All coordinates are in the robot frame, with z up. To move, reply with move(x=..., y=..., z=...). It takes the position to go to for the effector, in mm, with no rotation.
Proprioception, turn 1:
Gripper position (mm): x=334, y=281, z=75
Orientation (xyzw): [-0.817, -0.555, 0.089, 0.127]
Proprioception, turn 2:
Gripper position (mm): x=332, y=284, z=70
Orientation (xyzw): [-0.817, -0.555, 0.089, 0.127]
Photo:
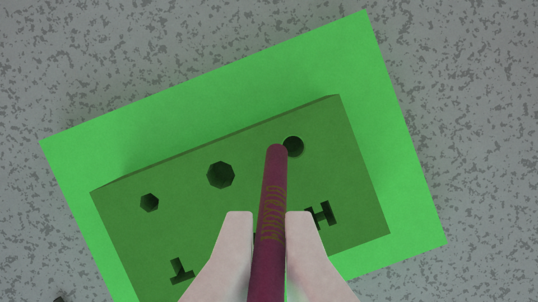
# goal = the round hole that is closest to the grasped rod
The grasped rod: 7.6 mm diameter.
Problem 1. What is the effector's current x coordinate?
332
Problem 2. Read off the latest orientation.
[-0.817, -0.555, 0.089, 0.127]
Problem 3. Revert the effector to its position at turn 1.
move(x=334, y=281, z=75)
